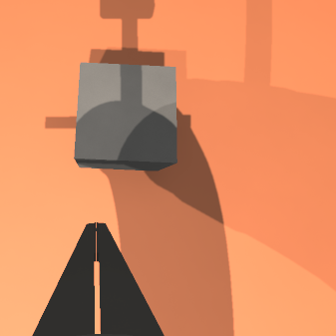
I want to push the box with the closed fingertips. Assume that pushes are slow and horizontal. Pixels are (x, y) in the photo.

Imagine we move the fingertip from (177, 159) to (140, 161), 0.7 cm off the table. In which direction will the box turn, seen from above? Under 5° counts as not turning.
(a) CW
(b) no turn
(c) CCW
a
